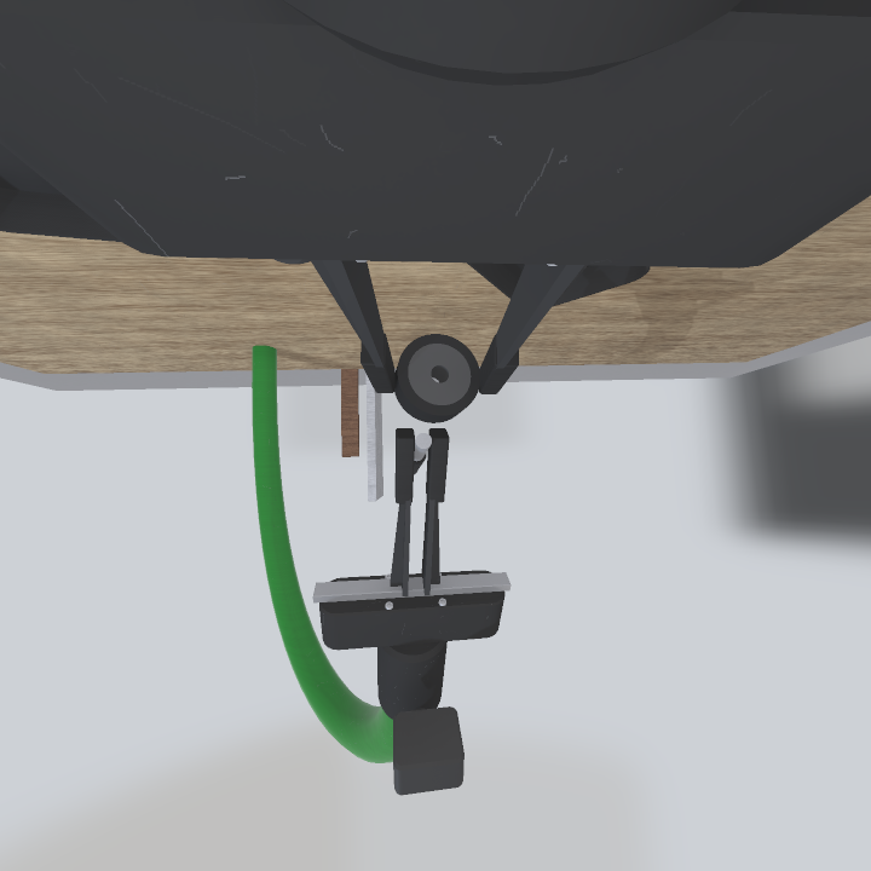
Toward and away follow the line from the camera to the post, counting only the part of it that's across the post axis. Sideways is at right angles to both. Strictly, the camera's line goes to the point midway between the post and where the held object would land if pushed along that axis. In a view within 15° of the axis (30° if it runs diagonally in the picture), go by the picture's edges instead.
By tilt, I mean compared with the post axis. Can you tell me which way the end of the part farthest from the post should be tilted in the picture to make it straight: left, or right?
Left

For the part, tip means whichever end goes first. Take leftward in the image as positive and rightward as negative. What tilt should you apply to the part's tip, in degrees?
-5.7°

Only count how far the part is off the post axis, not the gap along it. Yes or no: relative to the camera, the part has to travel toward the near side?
Yes
